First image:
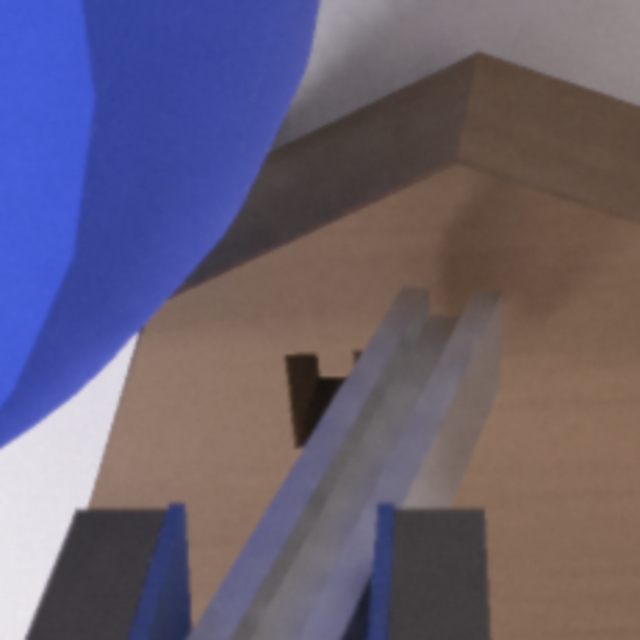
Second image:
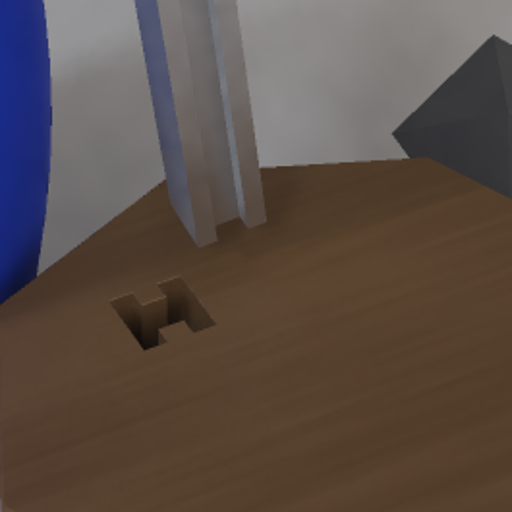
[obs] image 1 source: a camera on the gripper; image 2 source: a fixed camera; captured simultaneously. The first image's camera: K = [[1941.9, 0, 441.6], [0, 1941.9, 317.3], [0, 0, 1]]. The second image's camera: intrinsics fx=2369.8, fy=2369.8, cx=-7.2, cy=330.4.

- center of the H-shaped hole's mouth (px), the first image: (340, 399)
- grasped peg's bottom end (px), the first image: (451, 336)
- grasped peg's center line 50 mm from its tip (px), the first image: (337, 563)
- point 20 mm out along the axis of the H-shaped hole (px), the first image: (317, 480)
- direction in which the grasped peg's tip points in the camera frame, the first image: [0.18, -0.34, 0.92]
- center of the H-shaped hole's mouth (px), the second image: (162, 312)
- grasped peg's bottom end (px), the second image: (218, 212)
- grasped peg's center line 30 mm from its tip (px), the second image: (191, 43)
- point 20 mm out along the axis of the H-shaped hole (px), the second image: (160, 199)
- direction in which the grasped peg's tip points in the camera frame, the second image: [0.18, 0.68, 0.71]
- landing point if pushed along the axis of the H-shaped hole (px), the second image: (218, 243)
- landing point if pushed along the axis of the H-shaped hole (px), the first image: (455, 316)

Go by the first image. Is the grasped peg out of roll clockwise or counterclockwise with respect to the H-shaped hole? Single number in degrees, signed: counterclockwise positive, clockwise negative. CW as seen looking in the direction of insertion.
-4.3

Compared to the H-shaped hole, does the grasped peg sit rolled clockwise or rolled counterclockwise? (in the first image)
clockwise

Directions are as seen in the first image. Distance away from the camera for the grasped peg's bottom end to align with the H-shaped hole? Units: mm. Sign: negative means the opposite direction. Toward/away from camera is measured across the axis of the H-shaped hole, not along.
12.0

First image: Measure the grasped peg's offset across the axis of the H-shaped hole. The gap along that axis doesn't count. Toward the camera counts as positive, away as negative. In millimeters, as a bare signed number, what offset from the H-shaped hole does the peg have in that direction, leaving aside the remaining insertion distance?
12.0

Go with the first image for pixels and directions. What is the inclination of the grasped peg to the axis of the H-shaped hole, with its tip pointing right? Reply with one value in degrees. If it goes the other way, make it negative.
6.8

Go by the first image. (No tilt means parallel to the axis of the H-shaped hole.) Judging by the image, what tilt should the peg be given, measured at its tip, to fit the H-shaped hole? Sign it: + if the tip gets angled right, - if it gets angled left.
-6.8°
